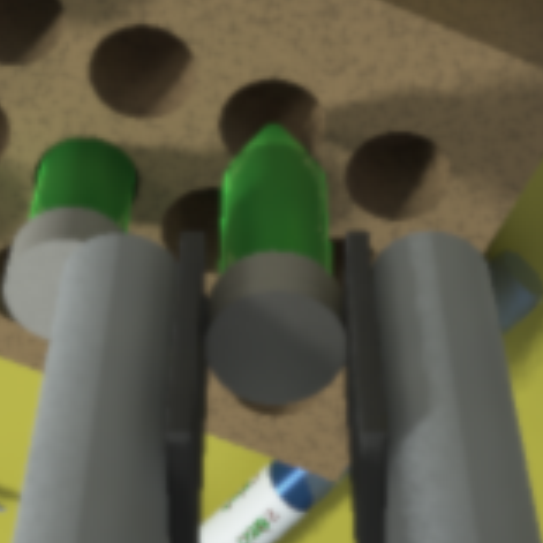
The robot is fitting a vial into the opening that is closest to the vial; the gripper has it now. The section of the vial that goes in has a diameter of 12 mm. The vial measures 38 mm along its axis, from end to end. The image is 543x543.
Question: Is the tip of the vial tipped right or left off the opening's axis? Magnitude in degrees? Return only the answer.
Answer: 0°
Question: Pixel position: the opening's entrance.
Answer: [272, 125]
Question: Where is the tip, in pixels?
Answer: [274, 135]
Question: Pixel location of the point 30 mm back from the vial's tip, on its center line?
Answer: [275, 294]
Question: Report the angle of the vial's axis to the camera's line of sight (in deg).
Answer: 33°
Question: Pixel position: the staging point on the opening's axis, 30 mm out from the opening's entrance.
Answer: [272, 279]
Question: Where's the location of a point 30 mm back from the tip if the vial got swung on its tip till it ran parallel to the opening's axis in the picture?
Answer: [275, 293]
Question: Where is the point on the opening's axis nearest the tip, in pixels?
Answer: [272, 138]
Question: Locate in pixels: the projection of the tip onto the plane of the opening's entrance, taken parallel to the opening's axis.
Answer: [274, 121]
